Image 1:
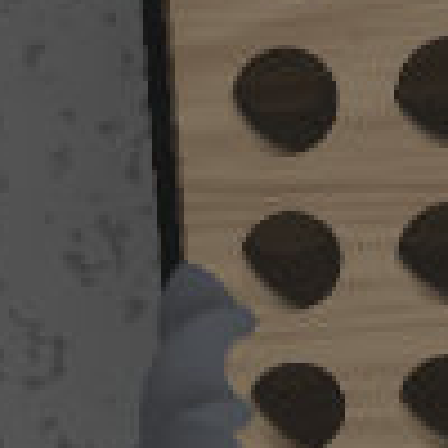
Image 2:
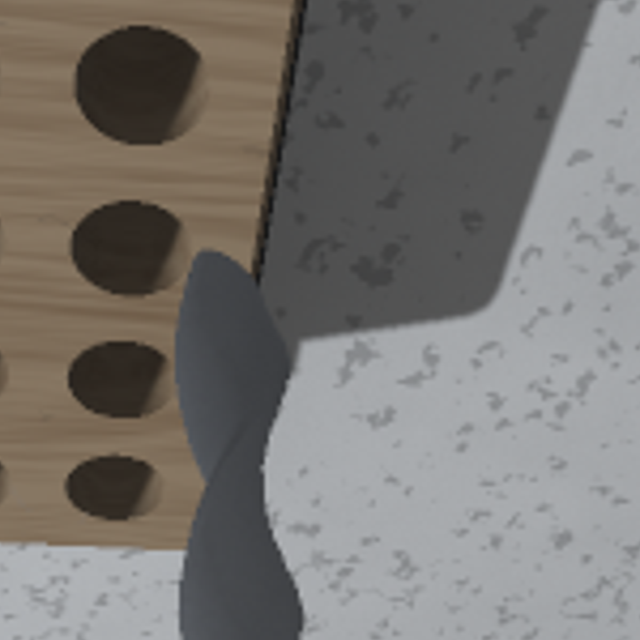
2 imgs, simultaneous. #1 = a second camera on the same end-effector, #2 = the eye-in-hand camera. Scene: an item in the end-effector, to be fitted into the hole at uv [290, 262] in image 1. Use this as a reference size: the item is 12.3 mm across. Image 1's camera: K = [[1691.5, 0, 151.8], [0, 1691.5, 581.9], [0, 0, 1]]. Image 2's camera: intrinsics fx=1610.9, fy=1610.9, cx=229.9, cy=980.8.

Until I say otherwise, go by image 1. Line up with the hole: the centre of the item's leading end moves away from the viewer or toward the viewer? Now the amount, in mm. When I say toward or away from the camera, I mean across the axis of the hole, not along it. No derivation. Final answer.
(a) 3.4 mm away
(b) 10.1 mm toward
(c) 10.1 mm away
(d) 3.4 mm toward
d

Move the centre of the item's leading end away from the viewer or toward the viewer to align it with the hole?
Toward

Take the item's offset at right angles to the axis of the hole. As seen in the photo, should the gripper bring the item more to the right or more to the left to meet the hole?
It should bring it more to the right.

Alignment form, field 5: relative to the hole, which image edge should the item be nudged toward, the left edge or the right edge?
Right edge
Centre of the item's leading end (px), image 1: (209, 300)
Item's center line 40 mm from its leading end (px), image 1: (196, 415)
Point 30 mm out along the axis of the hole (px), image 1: (292, 337)
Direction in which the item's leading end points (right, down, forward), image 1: [0.06, -0.45, 0.89]
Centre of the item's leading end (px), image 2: (230, 288)
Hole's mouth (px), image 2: (131, 250)
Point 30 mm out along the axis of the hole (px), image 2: (133, 476)
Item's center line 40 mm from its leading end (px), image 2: (241, 606)
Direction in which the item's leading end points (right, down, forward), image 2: [-0.03, -0.93, 0.36]
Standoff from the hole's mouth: 6.9 mm
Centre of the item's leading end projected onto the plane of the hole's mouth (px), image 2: (228, 238)
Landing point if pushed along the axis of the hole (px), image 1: (211, 284)

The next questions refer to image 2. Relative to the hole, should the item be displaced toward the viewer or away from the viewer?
Away from the viewer

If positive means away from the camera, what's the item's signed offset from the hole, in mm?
-1.5 mm
